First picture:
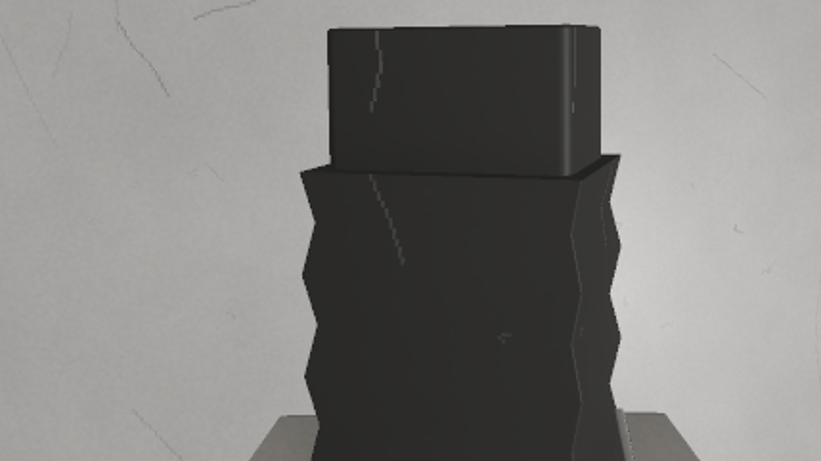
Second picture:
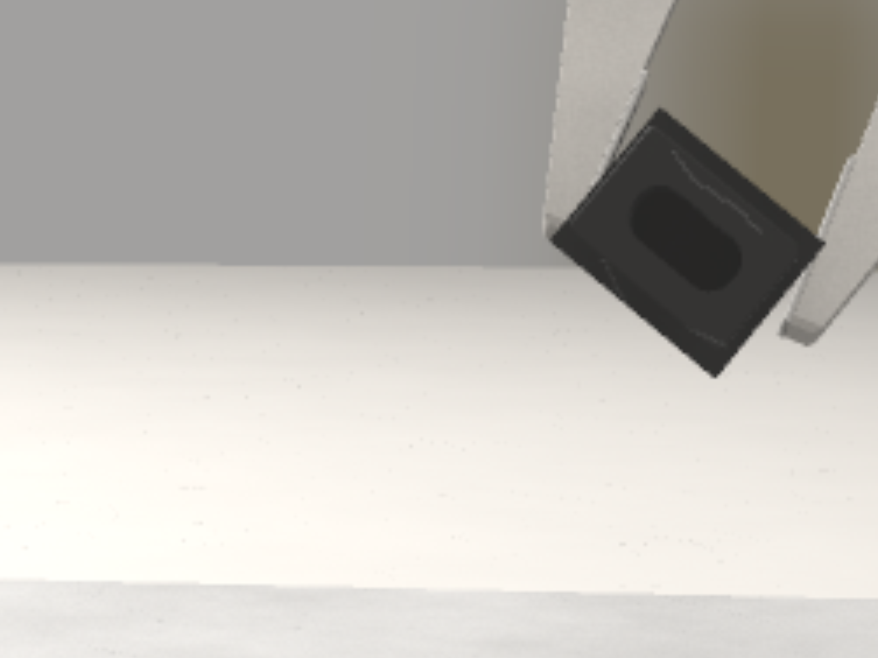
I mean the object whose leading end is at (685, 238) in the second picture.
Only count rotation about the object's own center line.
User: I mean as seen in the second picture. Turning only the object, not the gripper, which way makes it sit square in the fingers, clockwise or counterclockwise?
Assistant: Counterclockwise

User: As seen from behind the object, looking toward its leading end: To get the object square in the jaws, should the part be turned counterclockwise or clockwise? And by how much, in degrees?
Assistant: Clockwise, 17°

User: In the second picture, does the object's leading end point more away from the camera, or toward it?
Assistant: Toward
